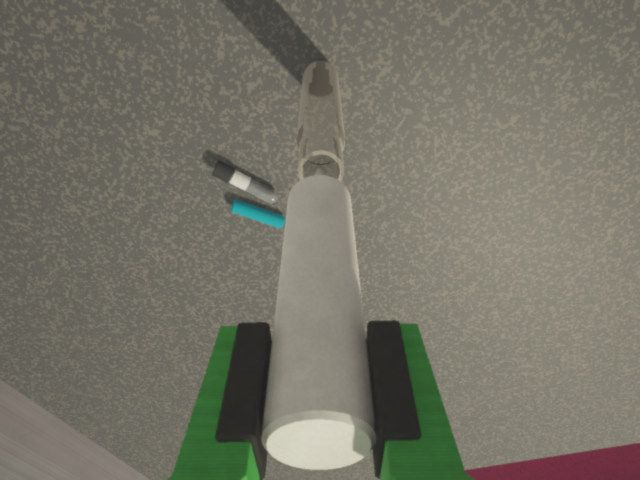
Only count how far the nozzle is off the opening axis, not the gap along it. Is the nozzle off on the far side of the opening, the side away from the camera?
No
